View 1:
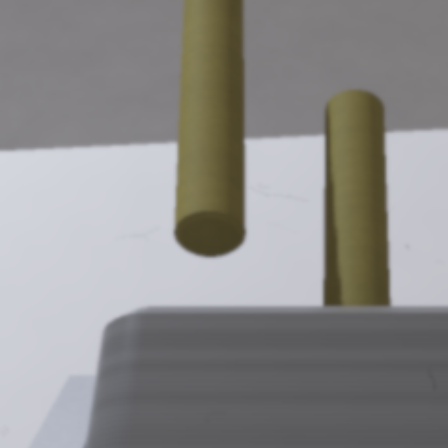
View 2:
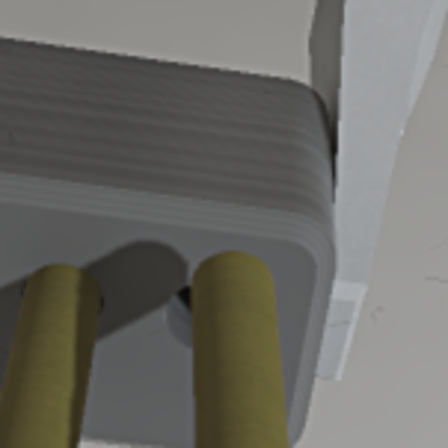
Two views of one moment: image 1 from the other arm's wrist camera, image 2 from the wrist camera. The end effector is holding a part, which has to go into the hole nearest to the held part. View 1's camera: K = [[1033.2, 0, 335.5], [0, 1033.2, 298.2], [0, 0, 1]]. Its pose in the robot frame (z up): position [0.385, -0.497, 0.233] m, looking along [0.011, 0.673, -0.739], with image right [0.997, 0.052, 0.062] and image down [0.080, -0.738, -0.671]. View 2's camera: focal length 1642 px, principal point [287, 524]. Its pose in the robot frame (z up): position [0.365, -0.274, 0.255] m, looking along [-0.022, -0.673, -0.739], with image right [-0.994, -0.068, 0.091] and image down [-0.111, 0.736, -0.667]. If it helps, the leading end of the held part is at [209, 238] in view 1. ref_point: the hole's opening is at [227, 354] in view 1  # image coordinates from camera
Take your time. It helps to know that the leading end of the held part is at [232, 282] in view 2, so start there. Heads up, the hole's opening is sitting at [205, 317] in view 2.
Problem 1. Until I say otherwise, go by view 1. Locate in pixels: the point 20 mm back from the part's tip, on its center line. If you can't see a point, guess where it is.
[211, 122]
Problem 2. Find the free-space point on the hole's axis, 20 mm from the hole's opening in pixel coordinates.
[236, 226]
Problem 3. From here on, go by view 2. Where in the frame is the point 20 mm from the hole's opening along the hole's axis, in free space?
[199, 419]
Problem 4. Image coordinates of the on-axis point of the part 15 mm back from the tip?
[237, 368]
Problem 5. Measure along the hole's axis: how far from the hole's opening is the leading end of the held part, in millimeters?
9.9 mm
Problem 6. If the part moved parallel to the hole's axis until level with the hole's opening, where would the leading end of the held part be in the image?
[233, 235]
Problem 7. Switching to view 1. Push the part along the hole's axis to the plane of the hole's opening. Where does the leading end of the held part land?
[204, 307]
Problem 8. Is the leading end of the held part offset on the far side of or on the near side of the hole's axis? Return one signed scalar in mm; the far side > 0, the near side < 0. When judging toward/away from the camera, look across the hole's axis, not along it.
-10.5
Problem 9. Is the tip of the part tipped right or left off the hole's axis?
right
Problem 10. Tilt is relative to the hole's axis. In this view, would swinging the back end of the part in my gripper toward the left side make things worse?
Yes
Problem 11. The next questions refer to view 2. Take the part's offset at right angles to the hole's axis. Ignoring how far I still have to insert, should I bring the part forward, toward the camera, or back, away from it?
I should bring it back.
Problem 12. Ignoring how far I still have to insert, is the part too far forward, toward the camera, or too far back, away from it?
It's too far forward.
